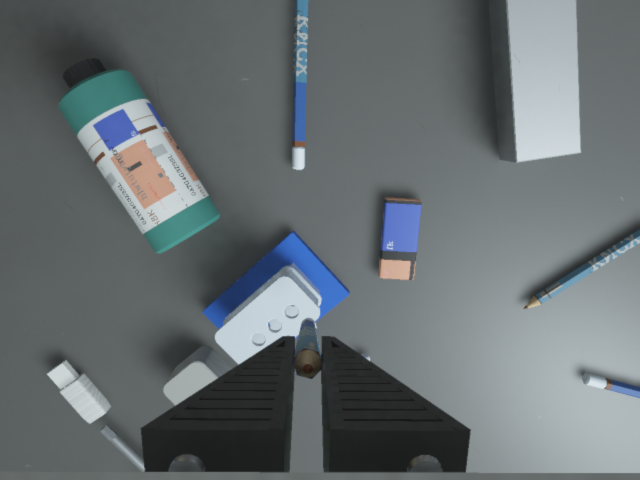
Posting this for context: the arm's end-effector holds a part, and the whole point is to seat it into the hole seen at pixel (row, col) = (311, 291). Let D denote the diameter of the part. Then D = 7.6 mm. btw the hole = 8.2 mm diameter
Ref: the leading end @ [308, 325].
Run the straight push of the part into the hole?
Not yet. Swing the part's back end 19.7 deg to the far side, pivoting on its leading end. Move the part 11 mm left and 6 mm to the far side. Then push it straight in.

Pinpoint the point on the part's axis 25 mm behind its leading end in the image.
[308, 329]

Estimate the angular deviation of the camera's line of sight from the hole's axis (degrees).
22.8

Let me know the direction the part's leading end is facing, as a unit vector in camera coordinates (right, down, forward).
[-0.02, 0.11, 0.99]

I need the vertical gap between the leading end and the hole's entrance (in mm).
27

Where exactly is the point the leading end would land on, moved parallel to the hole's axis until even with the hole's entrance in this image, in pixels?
[311, 305]
